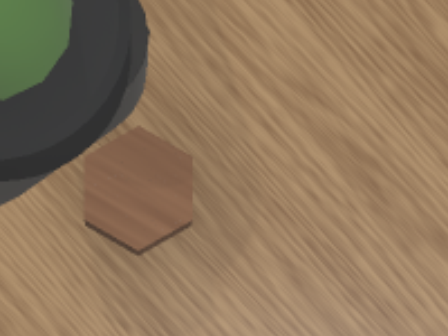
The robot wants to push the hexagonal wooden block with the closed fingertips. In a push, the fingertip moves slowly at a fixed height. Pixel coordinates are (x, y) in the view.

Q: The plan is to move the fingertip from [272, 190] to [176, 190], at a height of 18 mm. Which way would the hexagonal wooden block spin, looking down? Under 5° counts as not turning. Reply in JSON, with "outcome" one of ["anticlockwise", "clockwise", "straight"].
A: {"outcome": "straight"}
